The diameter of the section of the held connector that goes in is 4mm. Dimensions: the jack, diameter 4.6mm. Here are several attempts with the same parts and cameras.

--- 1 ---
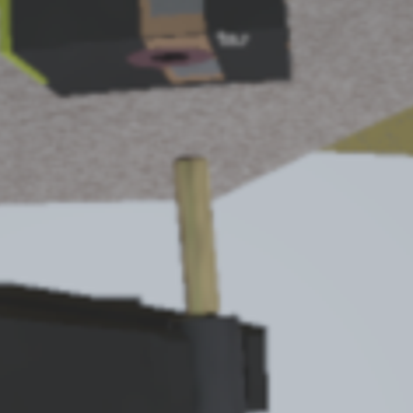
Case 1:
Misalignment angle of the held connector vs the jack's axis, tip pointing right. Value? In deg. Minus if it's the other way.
-2.3
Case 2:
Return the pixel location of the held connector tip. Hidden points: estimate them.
x=189, y=156
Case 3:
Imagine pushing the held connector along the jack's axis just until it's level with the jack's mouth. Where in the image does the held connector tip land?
x=184, y=55
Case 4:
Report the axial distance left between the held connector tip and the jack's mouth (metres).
0.012 m

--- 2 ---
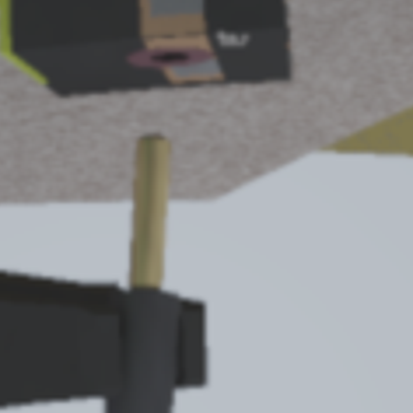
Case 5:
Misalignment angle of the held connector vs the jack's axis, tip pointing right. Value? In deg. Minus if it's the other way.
5.7
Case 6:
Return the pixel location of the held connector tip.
x=153, y=137
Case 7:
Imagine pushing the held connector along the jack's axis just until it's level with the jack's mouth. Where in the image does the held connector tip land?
x=150, y=64
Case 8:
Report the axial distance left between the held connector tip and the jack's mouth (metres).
0.009 m

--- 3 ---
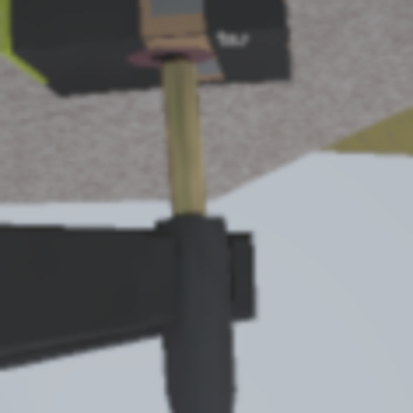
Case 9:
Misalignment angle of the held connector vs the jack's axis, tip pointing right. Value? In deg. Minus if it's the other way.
-1.3
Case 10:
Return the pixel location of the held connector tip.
x=177, y=61
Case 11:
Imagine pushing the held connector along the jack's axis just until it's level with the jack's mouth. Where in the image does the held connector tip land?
x=177, y=54
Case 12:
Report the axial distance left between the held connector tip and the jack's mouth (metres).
0.001 m

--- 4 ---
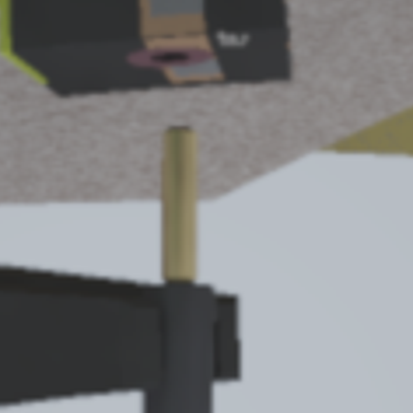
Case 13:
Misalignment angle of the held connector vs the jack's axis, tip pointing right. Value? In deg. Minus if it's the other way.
2.9
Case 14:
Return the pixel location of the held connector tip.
x=179, y=128
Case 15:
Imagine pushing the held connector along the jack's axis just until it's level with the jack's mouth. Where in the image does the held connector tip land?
x=176, y=61
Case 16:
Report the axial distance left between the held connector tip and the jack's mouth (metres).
0.008 m

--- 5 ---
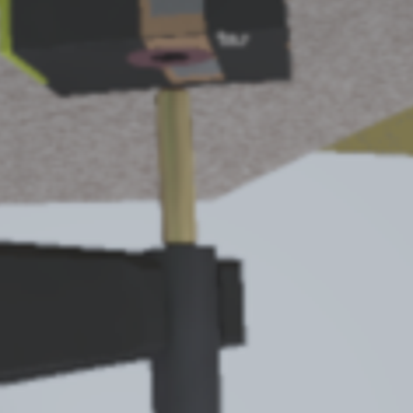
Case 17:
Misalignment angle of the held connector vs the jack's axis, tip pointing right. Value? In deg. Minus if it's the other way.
0.0
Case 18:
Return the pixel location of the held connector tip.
x=172, y=89
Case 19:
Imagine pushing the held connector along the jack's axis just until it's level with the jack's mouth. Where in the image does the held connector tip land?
x=170, y=57
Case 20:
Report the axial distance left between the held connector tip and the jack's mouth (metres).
0.004 m

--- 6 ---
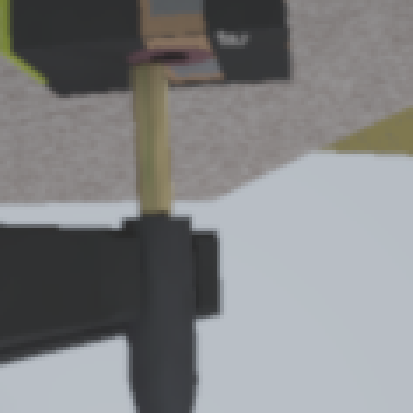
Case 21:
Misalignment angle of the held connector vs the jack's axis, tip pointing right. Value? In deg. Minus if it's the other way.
0.0
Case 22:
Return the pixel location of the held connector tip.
x=148, y=63
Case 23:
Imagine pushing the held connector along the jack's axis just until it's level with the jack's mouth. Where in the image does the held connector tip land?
x=148, y=62
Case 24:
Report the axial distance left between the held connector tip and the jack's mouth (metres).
0.000 m

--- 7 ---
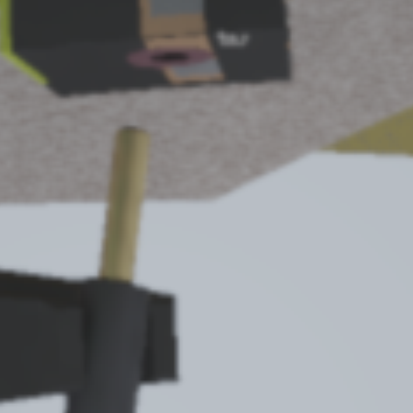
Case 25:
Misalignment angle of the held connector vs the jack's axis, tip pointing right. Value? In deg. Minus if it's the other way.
9.1
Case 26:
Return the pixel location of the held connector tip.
x=133, y=129
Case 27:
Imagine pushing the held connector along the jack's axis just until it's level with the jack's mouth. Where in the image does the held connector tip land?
x=130, y=61
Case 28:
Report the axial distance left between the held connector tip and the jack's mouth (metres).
0.008 m

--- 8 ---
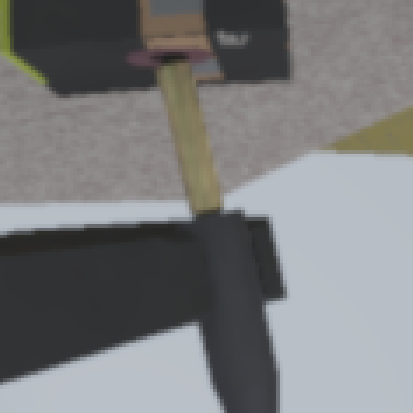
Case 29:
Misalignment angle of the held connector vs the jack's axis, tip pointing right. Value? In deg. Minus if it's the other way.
-10.3
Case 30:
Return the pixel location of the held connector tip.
x=172, y=62
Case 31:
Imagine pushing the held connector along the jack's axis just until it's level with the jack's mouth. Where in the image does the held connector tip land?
x=172, y=59
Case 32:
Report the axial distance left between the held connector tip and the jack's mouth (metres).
0.000 m
